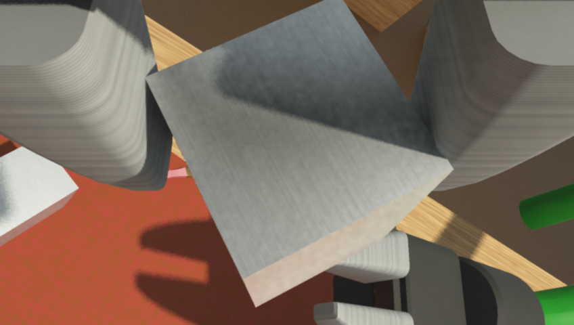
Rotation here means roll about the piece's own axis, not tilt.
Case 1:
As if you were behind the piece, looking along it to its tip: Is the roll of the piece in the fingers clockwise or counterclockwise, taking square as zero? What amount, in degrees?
28° counterclockwise
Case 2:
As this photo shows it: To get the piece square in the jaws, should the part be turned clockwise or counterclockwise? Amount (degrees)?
28° clockwise
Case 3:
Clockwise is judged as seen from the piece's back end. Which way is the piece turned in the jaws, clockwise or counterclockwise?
counterclockwise
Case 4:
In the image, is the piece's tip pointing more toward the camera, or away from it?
away
